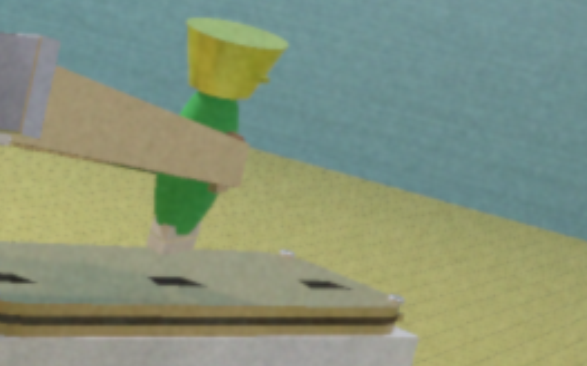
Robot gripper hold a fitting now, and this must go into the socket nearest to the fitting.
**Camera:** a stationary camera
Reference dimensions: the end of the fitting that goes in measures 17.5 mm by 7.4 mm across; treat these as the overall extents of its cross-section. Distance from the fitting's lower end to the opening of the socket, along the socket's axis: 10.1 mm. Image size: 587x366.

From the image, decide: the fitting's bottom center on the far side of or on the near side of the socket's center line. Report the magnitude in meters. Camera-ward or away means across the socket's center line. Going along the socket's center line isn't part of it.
Unclear from this view: somewhere between 0.012 m to the near side and 0.002 m to the far side. A closer look or another angle would help.

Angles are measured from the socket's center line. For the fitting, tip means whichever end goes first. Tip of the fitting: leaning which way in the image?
Left

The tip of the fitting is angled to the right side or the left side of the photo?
It is angled to the left side.

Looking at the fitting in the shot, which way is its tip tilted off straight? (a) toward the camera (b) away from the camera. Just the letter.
b

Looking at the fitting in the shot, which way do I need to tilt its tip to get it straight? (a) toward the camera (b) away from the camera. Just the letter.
a

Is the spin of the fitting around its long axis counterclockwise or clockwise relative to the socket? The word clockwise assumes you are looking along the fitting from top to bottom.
Counterclockwise
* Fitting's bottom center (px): (167, 248)
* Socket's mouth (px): (174, 281)
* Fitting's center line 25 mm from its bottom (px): (193, 169)
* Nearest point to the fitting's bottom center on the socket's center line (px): (181, 248)
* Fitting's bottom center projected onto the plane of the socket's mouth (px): (159, 281)
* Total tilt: 8°
